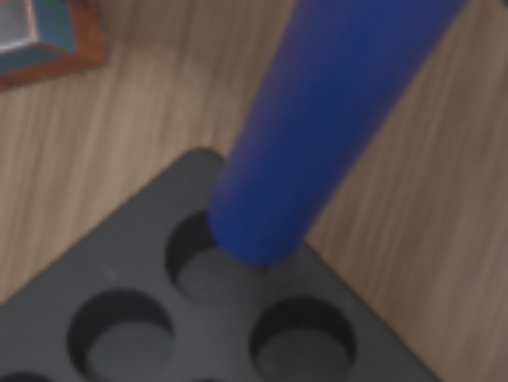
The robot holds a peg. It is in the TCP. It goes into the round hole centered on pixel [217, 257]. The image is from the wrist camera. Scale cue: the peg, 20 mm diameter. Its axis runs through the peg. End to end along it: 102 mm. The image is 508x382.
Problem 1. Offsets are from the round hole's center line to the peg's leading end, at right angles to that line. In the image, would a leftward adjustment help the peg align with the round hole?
Yes
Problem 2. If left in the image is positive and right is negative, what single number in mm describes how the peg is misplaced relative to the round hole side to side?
-9.3 mm
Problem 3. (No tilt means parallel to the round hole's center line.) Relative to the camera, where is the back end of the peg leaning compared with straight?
Toward the camera
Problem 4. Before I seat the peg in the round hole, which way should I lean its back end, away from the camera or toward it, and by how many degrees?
Away from the camera, by 2.2 degrees.
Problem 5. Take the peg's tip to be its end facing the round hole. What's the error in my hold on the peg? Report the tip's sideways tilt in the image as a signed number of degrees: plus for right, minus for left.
-13.7°
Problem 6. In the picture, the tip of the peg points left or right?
left
